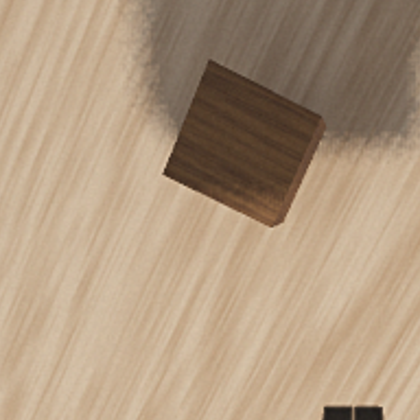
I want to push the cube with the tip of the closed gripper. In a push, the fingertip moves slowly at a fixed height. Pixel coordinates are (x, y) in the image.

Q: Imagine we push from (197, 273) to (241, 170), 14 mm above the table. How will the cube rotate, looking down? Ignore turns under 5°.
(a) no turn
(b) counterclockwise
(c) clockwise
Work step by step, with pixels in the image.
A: In the image, it goes mostly up.
The center of mass is at (250, 149).
The push's line passes through the center of mass.
Pushing up, through the center of mass, slides it with almost no turn.
Answer: a
